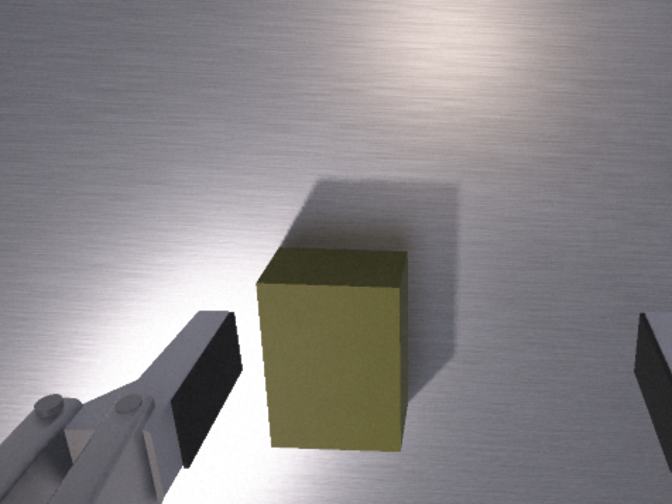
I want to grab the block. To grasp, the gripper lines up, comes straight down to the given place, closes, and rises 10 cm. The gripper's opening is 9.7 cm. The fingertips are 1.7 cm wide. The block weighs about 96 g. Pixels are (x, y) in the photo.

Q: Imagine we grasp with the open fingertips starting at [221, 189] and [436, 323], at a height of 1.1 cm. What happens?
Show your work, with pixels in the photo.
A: Way in: clear.
The fingers overlap it by 1.7 cm from their tips.
They meet a corner or a slope.
That's too steep for friction to hold.
Answer: It slips out as the fingers close.
